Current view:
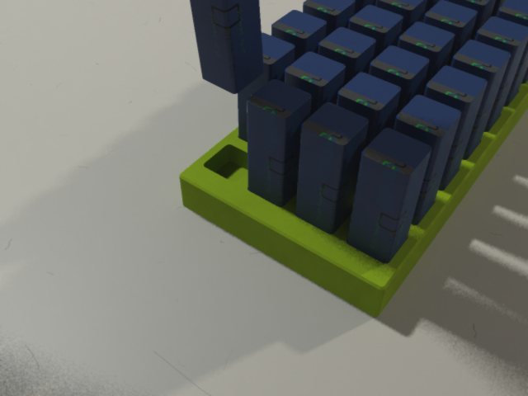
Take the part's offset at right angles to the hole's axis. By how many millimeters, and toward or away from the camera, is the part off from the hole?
2.8 mm away from the camera.

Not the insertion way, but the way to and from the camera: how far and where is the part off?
2.8 mm too far from the camera

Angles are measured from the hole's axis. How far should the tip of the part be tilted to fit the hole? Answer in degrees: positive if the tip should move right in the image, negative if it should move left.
-4°

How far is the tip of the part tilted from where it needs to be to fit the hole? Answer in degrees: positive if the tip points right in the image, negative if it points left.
+4°

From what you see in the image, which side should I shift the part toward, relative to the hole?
The left

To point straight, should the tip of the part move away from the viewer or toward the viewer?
toward

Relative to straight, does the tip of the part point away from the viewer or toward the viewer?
away

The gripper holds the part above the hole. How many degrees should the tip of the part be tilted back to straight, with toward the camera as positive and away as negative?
+3°
